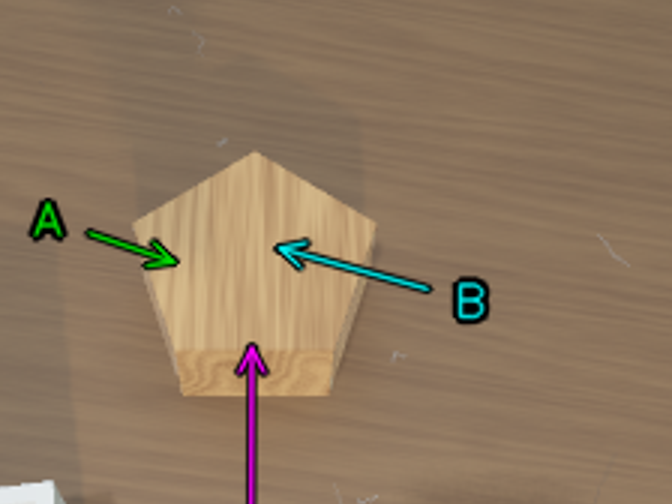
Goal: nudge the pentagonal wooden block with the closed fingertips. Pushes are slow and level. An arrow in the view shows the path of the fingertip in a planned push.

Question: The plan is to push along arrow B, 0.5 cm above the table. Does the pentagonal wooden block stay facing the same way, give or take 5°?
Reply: No.
